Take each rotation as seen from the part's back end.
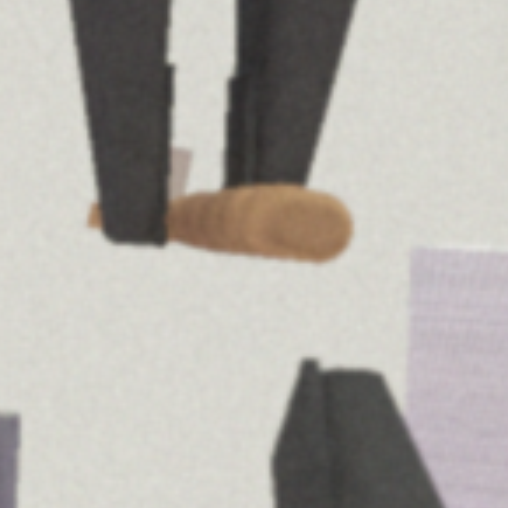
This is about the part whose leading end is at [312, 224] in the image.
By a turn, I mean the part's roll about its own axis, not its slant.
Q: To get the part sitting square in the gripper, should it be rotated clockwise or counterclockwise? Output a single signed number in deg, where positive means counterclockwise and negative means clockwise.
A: -8
